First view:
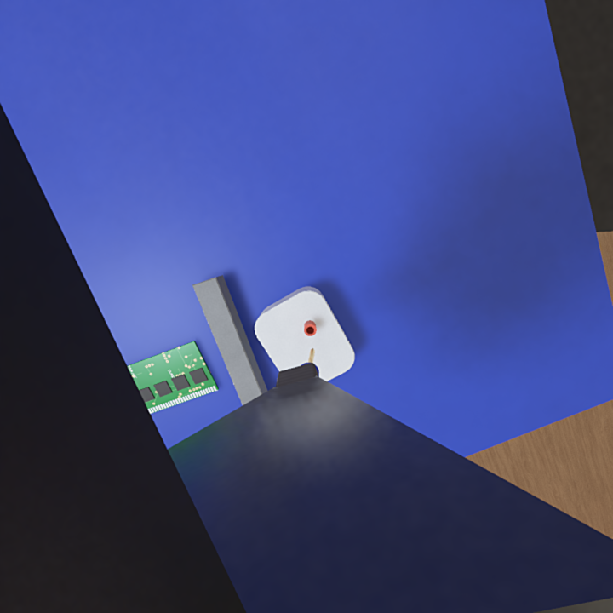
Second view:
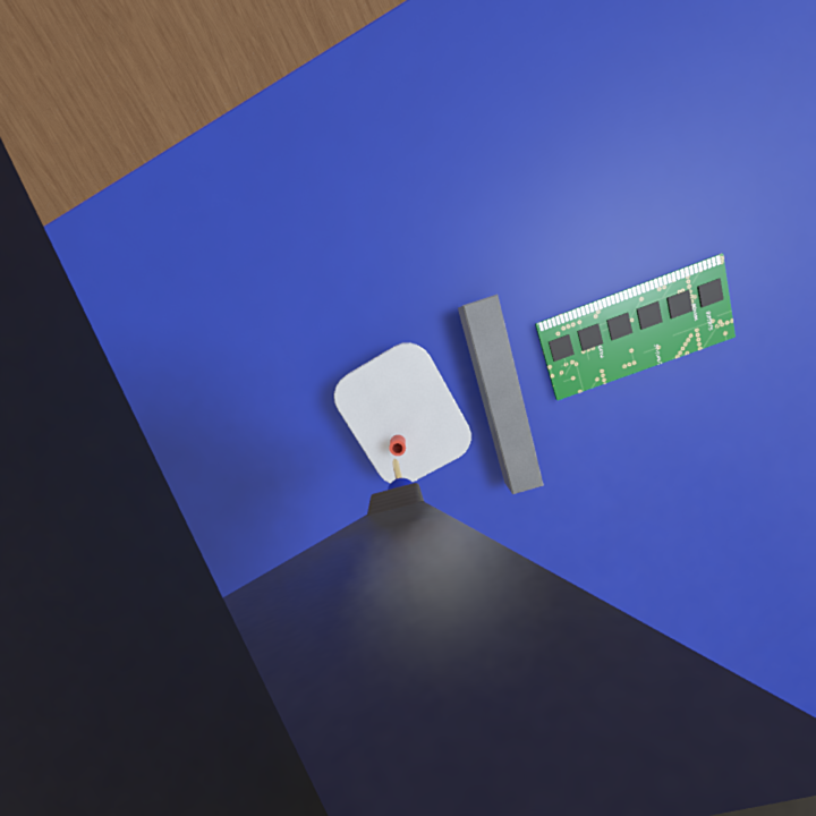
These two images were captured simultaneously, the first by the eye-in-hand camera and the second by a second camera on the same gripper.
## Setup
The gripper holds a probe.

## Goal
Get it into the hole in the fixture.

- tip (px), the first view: [313, 348]
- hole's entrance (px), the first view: [310, 330]
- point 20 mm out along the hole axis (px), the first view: [311, 343]
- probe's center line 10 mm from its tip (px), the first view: [311, 356]
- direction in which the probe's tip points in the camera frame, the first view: [0.11, -0.21, 0.97]
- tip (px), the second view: [394, 458]
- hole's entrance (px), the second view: [397, 448]
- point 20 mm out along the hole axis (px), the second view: [396, 466]
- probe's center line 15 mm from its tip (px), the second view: [398, 475]
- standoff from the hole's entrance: 1.95 cm
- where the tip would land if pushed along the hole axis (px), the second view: [395, 441]
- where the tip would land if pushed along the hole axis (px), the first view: [311, 335]

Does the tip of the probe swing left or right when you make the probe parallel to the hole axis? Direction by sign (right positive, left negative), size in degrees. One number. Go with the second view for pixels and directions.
6

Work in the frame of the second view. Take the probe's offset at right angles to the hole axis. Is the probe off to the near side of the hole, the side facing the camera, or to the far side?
near

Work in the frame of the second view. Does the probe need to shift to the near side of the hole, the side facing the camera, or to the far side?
far

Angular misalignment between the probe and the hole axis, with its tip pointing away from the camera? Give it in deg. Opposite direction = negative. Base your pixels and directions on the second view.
0

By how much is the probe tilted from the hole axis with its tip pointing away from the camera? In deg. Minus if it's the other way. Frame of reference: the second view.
0
